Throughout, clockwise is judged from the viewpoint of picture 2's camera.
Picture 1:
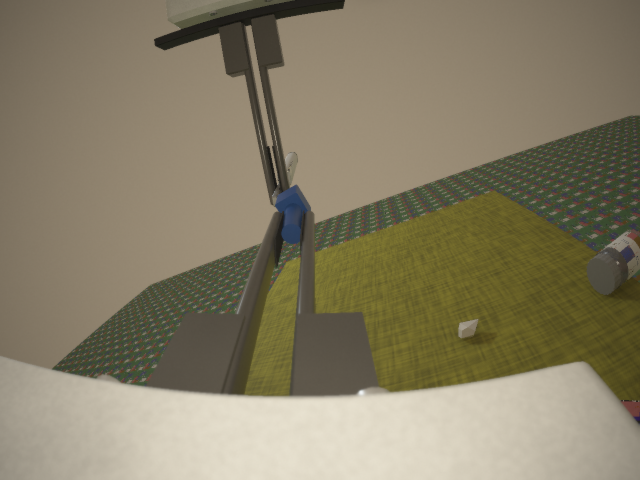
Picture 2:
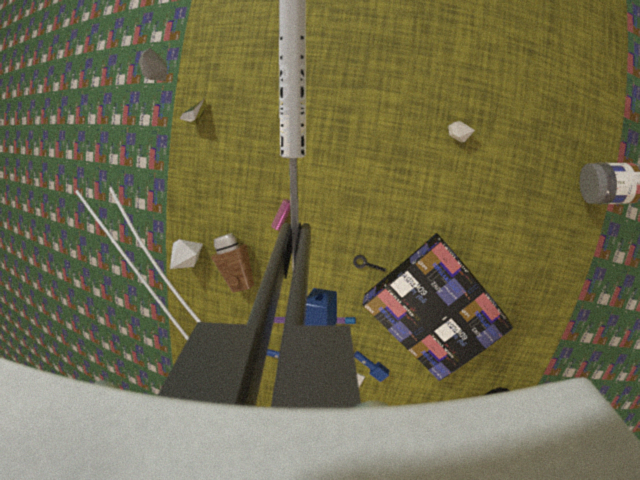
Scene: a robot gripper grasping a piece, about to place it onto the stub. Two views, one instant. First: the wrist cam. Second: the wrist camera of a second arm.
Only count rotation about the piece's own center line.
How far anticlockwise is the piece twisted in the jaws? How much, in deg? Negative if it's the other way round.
-28
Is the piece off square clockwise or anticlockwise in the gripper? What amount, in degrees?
28° clockwise
